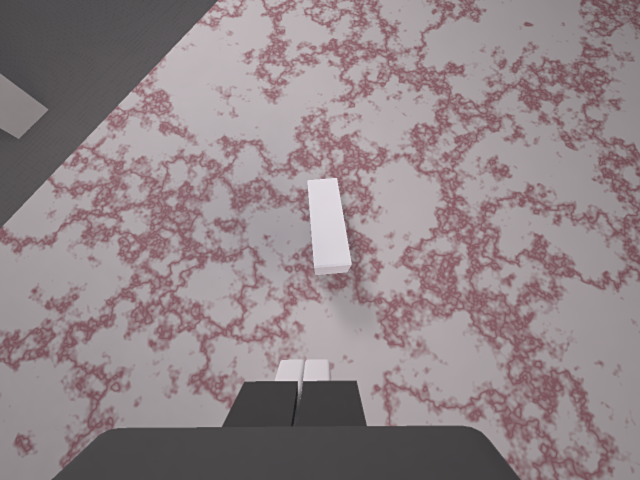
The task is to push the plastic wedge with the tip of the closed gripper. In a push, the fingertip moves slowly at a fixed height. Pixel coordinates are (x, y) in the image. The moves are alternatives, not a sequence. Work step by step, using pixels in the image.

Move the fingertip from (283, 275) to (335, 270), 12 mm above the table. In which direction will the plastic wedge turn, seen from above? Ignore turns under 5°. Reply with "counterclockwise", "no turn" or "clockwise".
Center of mass: (328, 234)
Looking along the push, its line passes 34 mm right of the center of mass.
Pushing on the right turns it counterclockwise.
Answer: counterclockwise

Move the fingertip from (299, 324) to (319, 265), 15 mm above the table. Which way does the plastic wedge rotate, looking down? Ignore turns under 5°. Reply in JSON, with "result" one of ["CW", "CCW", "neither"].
Center of mass: (328, 234)
Looking along the push, its line passes 1 mm right of the center of mass.
That leaves almost no lever to turn it.
Answer: {"result": "neither"}

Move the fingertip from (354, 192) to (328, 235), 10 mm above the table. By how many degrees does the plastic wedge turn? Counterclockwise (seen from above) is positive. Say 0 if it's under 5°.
Center of mass: (328, 234)
The line of the push goes through the center of mass.
The fingertip meets that side 54° from head-on, so it slides along it, and the force ends up right of the center of mass.
That turns it counterclockwise.
Answer: 12
